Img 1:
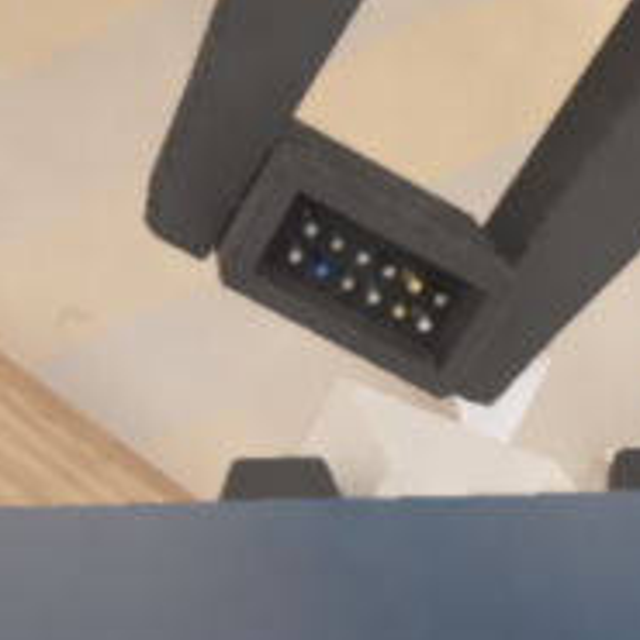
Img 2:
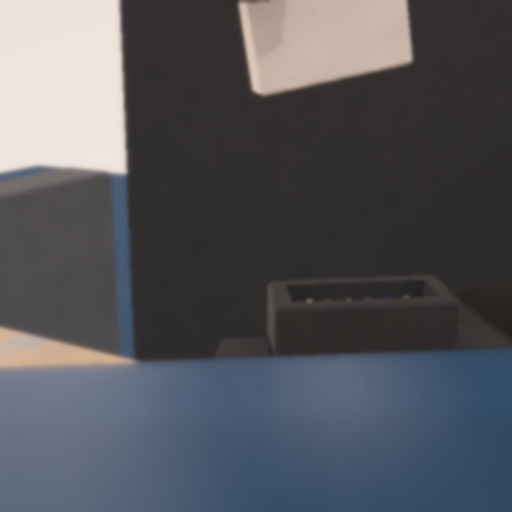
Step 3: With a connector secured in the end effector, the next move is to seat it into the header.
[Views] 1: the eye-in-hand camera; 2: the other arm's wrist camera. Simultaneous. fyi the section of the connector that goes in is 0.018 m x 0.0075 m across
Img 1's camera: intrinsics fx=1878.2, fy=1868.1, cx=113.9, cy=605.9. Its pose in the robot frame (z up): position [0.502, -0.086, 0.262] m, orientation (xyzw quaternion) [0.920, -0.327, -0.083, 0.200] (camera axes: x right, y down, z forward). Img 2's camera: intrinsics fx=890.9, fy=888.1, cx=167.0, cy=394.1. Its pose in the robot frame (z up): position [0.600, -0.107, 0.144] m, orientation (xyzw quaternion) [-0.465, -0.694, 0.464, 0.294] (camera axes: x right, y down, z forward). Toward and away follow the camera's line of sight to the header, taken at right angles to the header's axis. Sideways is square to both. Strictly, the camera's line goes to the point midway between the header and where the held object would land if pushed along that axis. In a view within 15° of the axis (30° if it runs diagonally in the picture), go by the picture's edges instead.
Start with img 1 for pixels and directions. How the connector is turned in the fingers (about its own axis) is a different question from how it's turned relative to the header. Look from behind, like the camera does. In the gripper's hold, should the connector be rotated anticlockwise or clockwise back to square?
It should be rotated anticlockwise by 27 degrees.
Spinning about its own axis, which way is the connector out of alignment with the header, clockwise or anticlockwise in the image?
It's out anticlockwise.
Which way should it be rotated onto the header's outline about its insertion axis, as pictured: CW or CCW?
CW
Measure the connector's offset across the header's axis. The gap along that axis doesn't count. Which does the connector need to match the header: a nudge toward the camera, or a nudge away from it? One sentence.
It needs a nudge toward the camera.
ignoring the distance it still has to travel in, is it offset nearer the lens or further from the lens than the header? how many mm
further from the lens, 6 mm
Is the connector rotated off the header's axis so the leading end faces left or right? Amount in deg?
5 deg left
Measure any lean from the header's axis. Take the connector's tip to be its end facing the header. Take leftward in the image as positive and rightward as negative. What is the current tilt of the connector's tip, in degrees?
5°
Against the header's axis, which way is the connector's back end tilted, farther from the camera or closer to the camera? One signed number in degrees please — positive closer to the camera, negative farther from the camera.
-8
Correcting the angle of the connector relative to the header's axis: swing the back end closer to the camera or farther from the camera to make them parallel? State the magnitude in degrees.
8 deg closer
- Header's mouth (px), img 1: [370, 283]
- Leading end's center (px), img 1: [424, 463]
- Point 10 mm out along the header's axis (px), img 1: [386, 318]
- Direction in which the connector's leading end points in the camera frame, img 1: [-0.13, -0.51, 0.85]
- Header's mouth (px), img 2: [360, 290]
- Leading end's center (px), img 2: [330, 78]
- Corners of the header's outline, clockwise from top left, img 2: [285, 284], [424, 279], [440, 296], [292, 302]
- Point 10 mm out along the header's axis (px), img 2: [363, 212]
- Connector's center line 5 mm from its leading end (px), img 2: [324, 35]
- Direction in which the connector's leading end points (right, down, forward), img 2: [0.20, 0.91, 0.37]
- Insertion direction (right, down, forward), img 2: [0.04, 0.92, 0.40]
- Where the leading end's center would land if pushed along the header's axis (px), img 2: [324, 281]
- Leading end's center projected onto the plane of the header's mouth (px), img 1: [379, 353]
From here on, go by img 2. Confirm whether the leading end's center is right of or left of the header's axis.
Left
